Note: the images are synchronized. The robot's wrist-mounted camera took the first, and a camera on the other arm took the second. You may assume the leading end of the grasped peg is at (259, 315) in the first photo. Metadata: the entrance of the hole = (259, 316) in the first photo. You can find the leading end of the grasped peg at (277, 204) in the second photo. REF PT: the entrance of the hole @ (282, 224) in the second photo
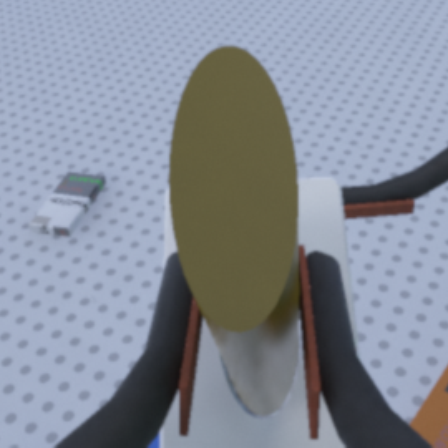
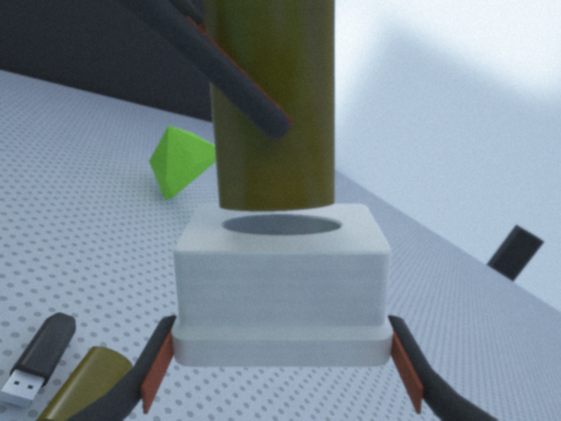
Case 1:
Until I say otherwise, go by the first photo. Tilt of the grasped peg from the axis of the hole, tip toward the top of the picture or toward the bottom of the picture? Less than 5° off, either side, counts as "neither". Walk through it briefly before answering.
Tip at (259, 315)
30 mm back along its center line: (245, 239)
If it were straight, that would be at (264, 229)
The difference has a component of 10.5 px toward the bottom of the picture
At about 10.68 px/mm, that's 10.5 / 10.68 = 1.0 mm
Its tail end leans asin(1.0 / 30) = 2° that way, so its tip points toward the top of the picture
=> neither
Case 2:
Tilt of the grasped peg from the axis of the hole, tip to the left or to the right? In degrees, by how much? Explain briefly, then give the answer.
Tip at (259, 315)
30 mm back along its center line: (245, 239)
If it were straight, that would be at (264, 229)
The difference has a component of 18.9 px to the left
At about 10.97 px/mm, that's 18.9 / 10.97 = 1.7 mm
Its tail end leans asin(1.7 / 30) = 3° that way, so its tip points to the right
=> Right, 3°
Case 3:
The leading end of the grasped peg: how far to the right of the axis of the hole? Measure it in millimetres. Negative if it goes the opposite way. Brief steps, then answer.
Tip at (259, 315), hole at (259, 316)
Gap along the axis ≈ 4.1 mm
Pushed straight in, it lands at (259, 323)
Its miss has a component of 0.2 px to the left
Scale that way ≈ 7.84 px/mm
Offset = 0.2 / 7.84 = 0.0 mm
=> 0.0
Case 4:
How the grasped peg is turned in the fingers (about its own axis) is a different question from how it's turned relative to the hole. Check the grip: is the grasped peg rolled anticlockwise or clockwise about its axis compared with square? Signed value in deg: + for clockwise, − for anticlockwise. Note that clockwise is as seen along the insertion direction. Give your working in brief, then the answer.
Across its tip, its midline runs from (221, 318) to (298, 312)
Square in the fingers, that would run from (221, 314) to (298, 315)
So it's rolled about 5° anticlockwise
=> -5
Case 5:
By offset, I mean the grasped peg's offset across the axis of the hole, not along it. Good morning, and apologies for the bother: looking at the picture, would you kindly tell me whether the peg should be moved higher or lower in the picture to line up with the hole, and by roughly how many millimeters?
Higher, by 1.0 mm
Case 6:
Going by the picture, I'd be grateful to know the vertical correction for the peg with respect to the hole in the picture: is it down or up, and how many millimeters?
Up, 1.0 mm
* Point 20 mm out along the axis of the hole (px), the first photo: (261, 266)
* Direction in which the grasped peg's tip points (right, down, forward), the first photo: [0.05, 0.53, 0.84]
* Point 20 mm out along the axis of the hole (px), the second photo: (282, 121)
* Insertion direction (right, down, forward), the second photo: [0.00, 0.95, 0.32]
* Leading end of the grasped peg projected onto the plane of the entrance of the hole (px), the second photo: (277, 223)
